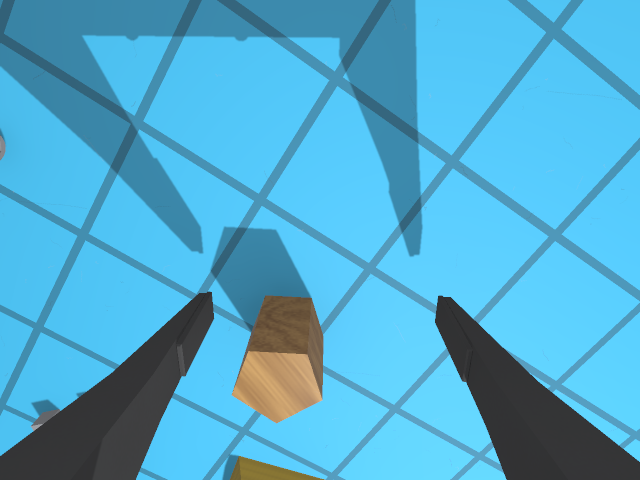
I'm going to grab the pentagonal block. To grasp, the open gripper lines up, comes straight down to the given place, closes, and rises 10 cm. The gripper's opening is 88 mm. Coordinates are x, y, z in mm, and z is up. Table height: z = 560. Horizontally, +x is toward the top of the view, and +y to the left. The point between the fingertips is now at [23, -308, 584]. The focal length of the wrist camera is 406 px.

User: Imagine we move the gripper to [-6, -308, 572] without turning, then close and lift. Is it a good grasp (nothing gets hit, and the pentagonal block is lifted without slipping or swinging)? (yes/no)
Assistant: yes

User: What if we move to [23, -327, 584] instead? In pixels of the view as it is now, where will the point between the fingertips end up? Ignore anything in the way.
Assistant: [370, 307]

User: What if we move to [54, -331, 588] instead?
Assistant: [389, 237]

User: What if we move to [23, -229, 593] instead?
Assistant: [113, 317]

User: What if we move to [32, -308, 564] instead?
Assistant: [324, 267]

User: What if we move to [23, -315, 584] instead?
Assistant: [341, 307]
